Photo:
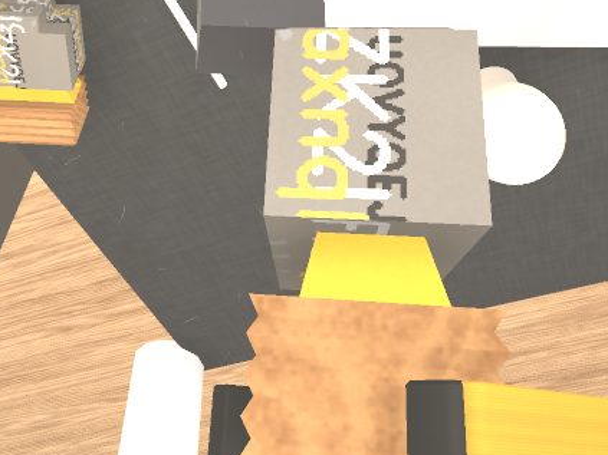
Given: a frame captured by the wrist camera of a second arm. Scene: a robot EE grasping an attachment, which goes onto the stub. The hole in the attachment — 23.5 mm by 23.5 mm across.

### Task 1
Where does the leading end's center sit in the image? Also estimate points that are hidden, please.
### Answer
(361, 70)

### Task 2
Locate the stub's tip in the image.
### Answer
(255, 53)

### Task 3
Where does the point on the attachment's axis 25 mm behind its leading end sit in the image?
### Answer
(360, 186)

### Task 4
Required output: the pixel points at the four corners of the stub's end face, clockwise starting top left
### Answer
(200, 25), (325, 29), (301, 76), (196, 73)

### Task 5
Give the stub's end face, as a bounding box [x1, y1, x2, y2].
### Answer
[196, 25, 325, 76]

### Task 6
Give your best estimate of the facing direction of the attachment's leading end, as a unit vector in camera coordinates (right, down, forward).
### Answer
[0.09, -0.92, 0.38]

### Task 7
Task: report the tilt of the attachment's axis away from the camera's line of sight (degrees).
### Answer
60

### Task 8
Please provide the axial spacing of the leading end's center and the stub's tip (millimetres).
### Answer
3.1

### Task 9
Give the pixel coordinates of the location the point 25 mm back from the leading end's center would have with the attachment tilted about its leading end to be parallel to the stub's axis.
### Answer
(367, 191)

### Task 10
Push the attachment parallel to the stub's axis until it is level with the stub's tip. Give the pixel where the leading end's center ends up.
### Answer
(360, 56)

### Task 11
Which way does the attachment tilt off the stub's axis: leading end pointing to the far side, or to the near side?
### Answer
far side

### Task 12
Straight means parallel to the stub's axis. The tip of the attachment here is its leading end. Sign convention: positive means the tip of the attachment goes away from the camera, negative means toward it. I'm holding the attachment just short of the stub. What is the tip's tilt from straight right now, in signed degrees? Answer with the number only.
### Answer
8

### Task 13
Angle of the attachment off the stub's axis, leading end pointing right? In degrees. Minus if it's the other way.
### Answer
3

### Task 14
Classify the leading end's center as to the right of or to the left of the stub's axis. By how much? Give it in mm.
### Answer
21.0 mm right

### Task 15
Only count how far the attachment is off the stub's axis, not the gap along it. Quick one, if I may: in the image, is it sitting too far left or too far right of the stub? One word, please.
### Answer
right

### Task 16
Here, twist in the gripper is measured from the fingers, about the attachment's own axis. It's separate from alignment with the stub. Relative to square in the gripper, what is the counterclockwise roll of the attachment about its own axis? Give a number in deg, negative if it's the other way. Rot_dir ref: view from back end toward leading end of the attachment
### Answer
28

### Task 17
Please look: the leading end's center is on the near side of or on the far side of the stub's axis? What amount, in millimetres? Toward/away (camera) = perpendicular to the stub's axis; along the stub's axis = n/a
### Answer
4.4 mm to the far side

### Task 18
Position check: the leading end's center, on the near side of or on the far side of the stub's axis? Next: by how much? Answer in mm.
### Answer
4.4 mm to the far side

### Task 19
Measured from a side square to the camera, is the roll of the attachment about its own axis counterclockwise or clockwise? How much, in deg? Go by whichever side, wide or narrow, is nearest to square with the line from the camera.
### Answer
4° clockwise

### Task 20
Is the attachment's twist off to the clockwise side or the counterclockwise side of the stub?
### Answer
counterclockwise

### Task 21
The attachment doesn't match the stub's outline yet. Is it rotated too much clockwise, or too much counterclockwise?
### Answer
It's rotated too much counterclockwise.
